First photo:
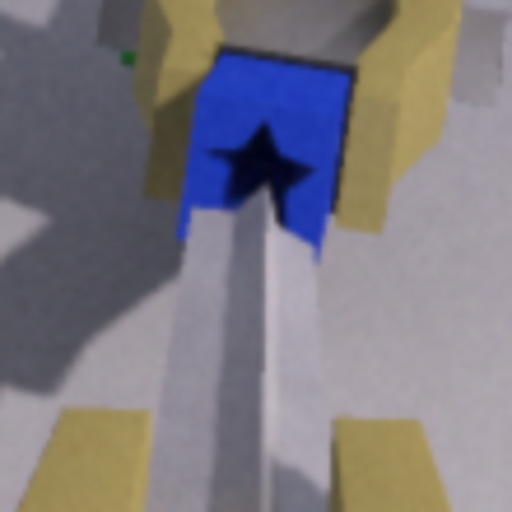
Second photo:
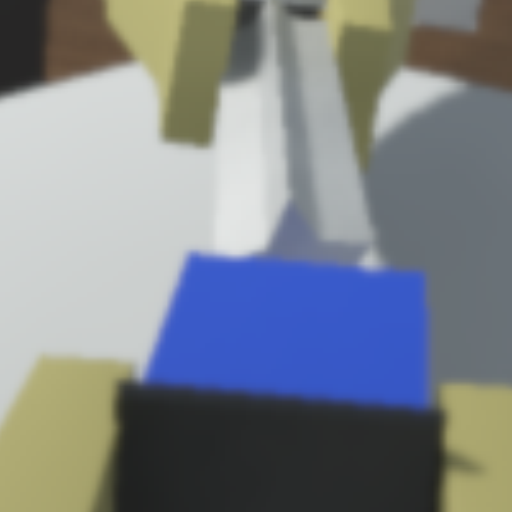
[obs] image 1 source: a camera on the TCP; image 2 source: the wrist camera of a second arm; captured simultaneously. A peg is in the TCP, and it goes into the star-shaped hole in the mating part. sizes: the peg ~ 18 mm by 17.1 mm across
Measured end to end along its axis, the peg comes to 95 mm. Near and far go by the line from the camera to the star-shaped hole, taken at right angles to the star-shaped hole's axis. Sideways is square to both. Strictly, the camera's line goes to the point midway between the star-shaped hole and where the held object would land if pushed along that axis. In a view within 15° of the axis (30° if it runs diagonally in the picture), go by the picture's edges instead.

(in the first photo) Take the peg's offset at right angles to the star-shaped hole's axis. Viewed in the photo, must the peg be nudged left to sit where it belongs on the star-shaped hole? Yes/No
Yes
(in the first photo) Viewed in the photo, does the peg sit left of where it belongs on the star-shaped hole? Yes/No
No
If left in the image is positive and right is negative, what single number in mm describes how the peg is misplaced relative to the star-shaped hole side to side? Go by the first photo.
-2 mm
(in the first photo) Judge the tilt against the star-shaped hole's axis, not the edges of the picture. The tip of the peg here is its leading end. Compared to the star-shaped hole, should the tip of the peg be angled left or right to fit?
Right.
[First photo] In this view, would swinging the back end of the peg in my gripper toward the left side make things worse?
No
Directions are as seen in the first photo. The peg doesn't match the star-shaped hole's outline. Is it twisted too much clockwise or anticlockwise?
clockwise
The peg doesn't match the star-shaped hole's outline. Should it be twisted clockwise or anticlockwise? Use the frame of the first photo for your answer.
anticlockwise
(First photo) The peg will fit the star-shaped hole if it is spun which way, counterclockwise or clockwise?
counterclockwise
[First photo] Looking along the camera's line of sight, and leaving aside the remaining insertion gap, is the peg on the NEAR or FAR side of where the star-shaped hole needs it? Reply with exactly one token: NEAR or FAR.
FAR
